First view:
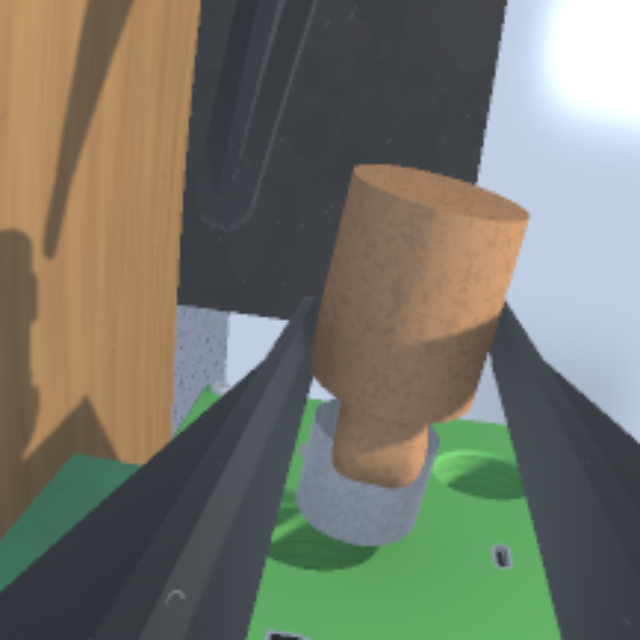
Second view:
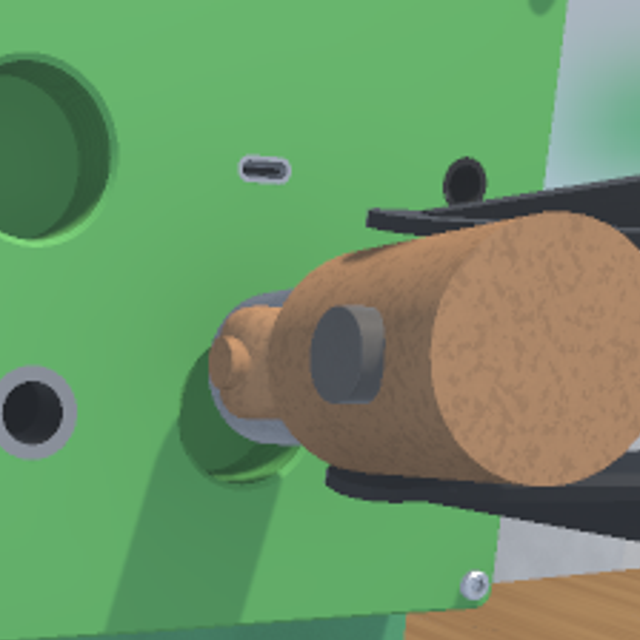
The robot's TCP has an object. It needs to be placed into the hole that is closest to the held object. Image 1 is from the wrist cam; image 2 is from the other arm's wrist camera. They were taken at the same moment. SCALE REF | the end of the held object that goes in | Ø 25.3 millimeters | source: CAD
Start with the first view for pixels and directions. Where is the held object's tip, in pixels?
[354, 511]
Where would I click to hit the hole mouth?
[313, 533]
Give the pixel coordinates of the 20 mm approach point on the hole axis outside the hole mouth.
[323, 449]
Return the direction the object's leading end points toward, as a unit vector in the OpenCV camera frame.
[-0.25, 0.92, 0.31]
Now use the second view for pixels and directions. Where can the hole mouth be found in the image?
[249, 412]
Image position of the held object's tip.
[269, 369]
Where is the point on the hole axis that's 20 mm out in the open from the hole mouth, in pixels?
[302, 425]
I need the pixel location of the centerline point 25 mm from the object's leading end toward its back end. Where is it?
[352, 364]
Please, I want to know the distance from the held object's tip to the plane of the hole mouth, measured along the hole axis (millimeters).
7
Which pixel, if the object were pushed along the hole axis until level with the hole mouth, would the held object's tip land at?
[252, 366]
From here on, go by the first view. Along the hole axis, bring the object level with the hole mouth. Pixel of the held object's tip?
[350, 538]
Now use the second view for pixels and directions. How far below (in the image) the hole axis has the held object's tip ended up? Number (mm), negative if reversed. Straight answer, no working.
-8
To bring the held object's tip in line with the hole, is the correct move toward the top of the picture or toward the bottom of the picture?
Down
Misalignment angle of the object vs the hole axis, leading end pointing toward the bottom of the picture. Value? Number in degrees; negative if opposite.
+7
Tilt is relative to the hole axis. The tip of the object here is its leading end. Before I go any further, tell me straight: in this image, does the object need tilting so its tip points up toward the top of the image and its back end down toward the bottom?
Yes
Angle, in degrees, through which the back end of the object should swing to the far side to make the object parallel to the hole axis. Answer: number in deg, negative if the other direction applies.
-2
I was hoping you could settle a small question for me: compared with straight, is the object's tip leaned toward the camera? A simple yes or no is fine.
Yes
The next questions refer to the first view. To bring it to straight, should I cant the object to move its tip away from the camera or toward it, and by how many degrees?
Tip toward the camera, 3°
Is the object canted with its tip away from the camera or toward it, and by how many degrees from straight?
Tip away from the camera, 3°
